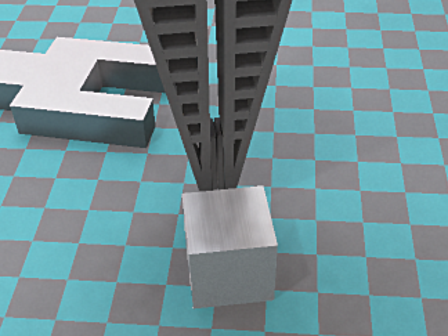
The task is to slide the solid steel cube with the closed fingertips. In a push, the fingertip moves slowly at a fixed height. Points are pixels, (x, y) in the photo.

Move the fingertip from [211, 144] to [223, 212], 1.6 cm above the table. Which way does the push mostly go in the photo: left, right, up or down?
down

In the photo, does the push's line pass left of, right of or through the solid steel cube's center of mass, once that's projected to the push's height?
Through it

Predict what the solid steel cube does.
It slides along with almost no turn.
